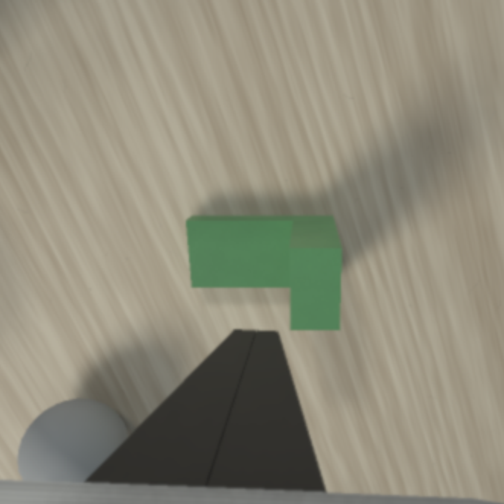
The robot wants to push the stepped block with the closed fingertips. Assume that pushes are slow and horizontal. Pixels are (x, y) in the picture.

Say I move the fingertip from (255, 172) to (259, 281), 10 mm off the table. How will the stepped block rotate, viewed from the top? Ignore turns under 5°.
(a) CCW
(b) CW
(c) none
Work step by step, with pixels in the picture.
In the picture, it goes mostly down.
The center of mass is at (288, 260). Projected to the push's height, it's at (289, 253).
The push's line passes left of the center of mass.
Pushing down, left of the center of mass, turns it counterclockwise.
Answer: a
